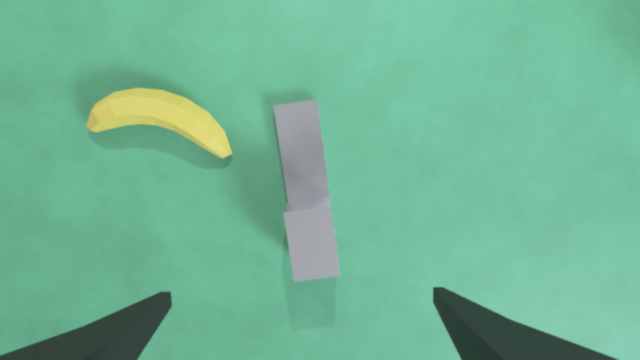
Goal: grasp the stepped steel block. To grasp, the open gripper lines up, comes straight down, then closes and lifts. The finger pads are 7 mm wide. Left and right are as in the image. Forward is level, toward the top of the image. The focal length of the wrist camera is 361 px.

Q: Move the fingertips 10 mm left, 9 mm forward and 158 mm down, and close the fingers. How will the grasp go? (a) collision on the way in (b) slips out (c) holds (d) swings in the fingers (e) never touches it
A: b

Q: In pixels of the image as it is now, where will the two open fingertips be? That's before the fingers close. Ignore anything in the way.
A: (235, 197) and (364, 194)

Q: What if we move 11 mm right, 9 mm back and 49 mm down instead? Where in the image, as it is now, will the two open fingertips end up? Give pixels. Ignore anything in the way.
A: (228, 270) and (425, 267)

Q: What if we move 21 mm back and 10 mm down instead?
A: (183, 329) and (423, 325)

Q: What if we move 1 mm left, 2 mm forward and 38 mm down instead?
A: (198, 258) and (408, 254)

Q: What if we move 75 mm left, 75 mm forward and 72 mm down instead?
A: (85, 116) and (272, 112)

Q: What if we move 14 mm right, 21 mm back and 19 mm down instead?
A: (220, 320) and (448, 317)

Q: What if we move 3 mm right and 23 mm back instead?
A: (181, 348) and (436, 344)

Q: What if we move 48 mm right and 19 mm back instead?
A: (286, 340) and (543, 336)
